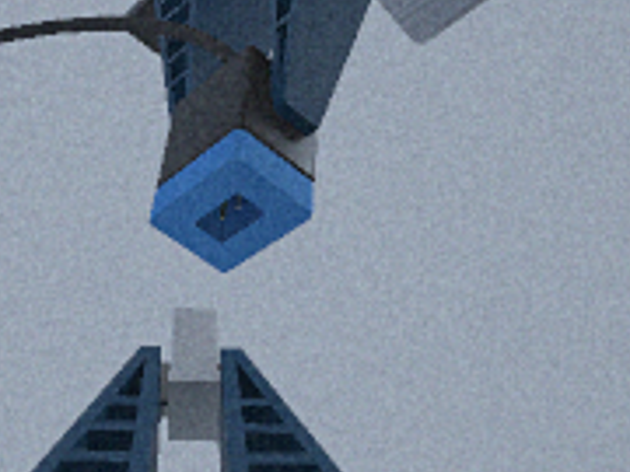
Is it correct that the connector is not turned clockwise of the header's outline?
Yes

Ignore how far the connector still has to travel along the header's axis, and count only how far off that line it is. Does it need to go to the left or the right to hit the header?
right

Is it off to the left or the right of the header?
left

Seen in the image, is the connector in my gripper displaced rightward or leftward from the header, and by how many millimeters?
Leftward, 3 mm

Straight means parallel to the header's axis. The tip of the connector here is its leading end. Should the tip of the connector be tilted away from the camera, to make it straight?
No

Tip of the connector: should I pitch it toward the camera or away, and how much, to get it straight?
Toward, 9°

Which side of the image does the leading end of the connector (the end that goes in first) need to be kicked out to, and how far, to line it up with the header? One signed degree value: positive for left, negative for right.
-6°

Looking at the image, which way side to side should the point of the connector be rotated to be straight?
Right

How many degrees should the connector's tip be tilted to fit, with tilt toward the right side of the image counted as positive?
6°

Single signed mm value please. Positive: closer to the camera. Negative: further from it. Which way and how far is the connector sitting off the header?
4

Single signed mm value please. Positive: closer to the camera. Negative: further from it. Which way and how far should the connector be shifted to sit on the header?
-4

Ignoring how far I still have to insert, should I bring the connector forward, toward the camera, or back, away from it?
I should bring it back.
